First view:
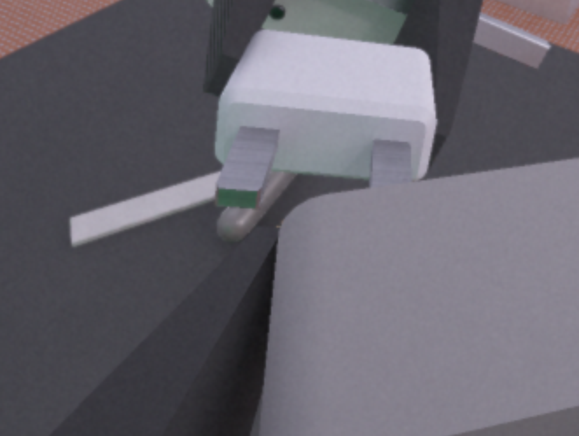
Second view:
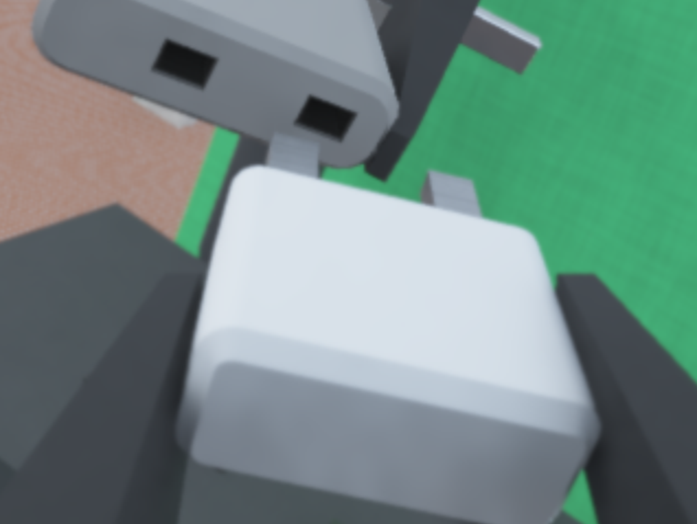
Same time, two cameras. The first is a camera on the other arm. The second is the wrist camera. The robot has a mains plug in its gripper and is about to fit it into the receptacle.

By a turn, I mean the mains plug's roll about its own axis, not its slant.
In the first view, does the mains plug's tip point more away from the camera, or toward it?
Toward

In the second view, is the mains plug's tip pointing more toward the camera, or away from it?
Away

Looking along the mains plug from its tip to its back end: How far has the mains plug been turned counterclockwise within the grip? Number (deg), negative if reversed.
16
